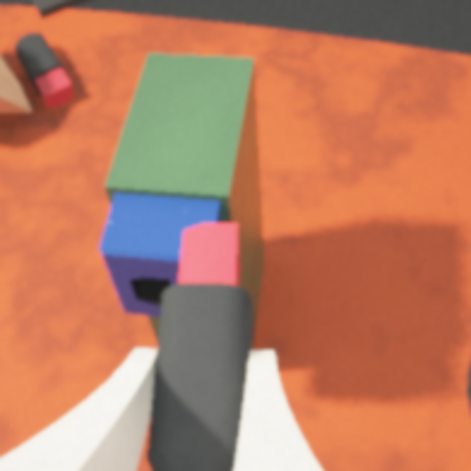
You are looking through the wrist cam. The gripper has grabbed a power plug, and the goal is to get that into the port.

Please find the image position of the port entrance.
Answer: [152, 292]
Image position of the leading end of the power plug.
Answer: [212, 244]
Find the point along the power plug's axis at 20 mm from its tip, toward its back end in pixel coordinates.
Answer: [206, 333]
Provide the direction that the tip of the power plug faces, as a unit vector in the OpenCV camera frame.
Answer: [0.02, -0.77, 0.64]
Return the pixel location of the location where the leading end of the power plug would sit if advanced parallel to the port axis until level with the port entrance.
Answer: [219, 207]
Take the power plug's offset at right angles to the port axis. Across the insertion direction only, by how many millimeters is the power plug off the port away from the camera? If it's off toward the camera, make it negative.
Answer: -42 mm
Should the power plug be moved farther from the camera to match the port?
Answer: Yes
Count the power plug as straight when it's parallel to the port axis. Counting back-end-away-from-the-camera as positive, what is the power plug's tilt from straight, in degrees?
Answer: -3.9 degrees
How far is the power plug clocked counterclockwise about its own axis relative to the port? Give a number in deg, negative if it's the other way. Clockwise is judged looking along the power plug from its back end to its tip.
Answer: -1.1
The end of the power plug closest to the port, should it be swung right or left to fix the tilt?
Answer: It should be swung right.
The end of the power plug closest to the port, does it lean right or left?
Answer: It leans left.
